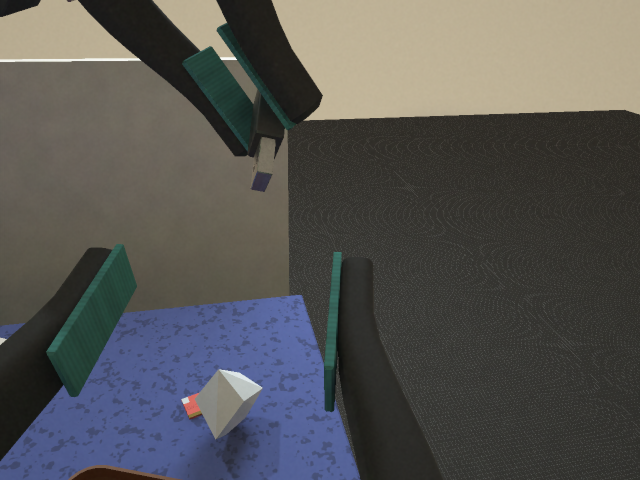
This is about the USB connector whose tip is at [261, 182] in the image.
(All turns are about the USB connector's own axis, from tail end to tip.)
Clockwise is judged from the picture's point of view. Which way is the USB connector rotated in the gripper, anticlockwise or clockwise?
anticlockwise

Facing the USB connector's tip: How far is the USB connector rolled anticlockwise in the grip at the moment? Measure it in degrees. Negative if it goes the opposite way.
28

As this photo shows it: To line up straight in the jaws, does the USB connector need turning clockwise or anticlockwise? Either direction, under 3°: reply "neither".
clockwise

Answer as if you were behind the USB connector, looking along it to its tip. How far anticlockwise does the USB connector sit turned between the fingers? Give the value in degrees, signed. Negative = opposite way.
-28

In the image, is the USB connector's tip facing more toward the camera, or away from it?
toward
